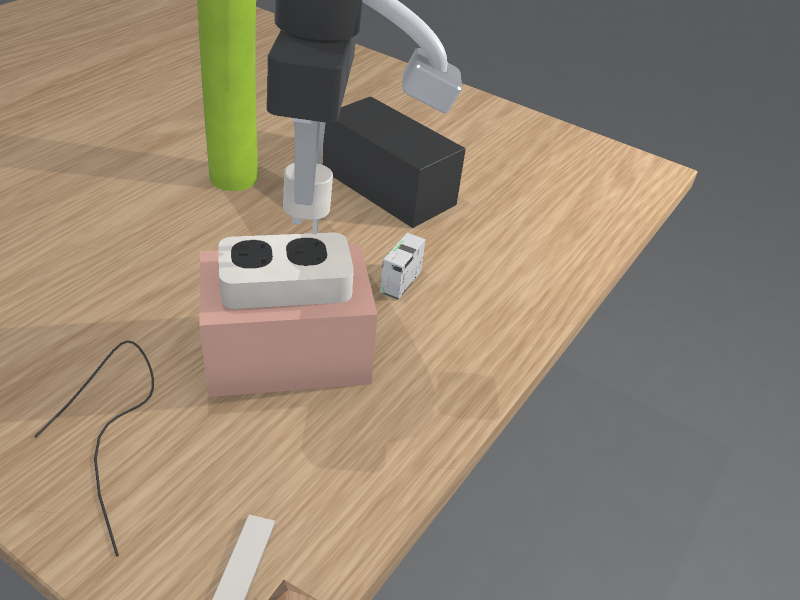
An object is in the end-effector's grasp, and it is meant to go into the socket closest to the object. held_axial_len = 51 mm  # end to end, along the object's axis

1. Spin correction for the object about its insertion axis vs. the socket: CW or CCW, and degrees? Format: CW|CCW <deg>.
CCW 14

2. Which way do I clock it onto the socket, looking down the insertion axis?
Counterclockwise

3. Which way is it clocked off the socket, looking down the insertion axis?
Clockwise
